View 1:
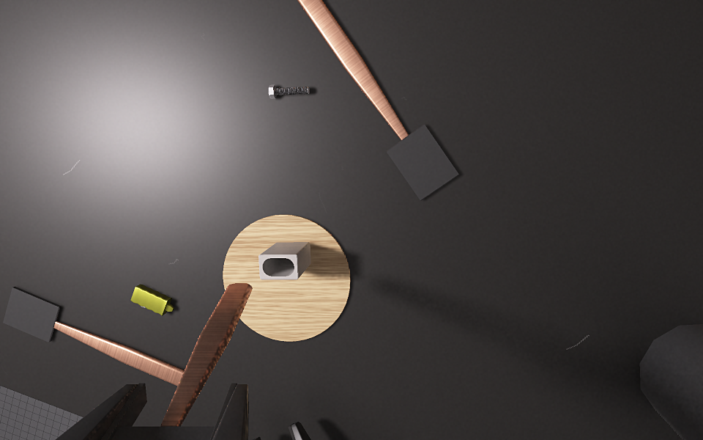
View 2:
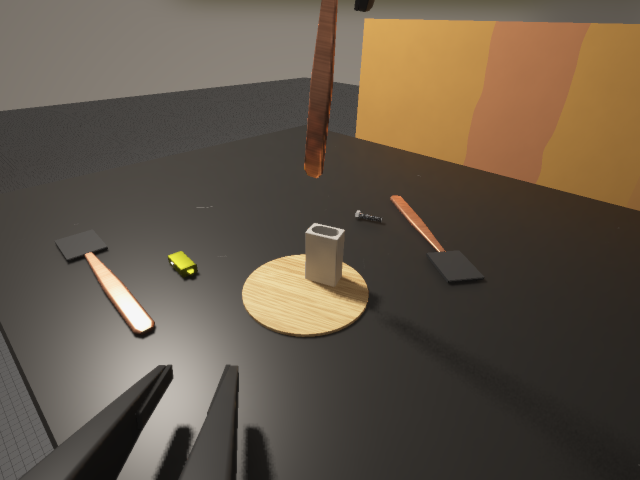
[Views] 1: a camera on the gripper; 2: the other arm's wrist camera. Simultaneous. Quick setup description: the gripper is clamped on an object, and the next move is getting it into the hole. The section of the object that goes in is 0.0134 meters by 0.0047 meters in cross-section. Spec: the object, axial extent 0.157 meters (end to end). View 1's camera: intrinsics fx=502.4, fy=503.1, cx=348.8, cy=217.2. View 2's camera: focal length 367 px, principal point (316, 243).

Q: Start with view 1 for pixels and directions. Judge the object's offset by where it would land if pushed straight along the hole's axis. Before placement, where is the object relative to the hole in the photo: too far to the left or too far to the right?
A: It's too far to the left.

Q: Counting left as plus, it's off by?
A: 10.2 mm

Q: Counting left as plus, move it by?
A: -10.2 mm

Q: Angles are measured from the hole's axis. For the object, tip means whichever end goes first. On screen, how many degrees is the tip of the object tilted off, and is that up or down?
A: 6.6°, up

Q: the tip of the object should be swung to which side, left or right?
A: right

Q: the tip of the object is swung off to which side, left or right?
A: left

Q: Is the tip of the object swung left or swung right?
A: It's swung left.
